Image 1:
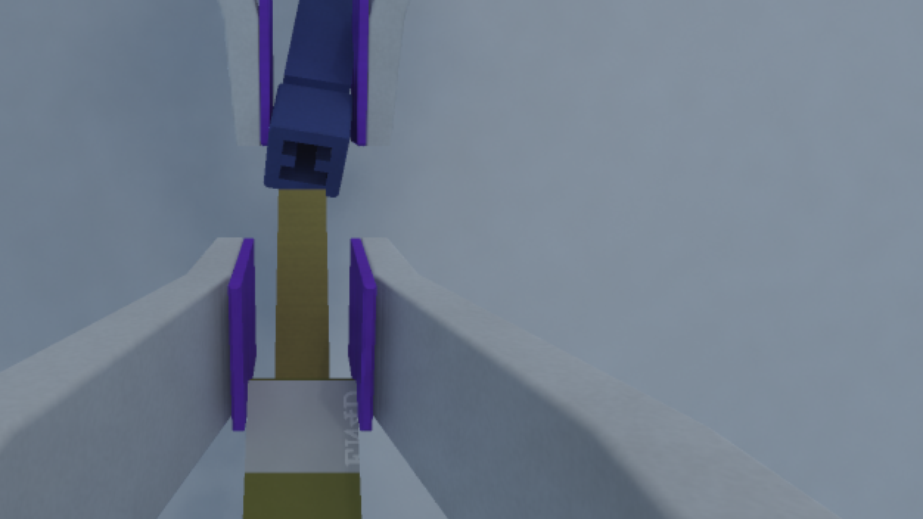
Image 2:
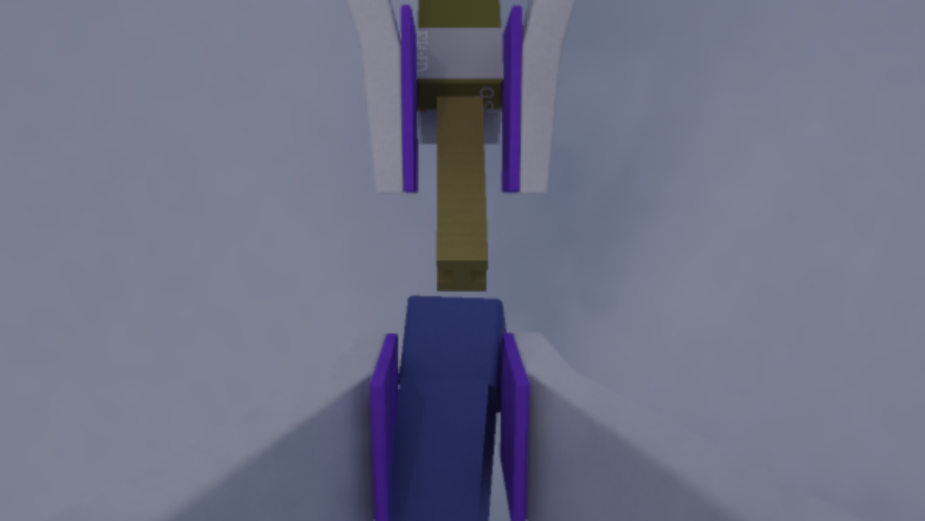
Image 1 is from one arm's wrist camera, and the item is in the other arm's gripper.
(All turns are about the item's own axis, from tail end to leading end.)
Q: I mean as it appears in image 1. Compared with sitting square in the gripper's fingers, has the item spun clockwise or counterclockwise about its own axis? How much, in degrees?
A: Clockwise, 7°

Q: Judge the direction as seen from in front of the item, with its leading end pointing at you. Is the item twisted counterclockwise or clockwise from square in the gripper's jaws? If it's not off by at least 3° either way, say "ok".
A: Clockwise

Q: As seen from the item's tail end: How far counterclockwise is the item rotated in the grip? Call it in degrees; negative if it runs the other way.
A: 7
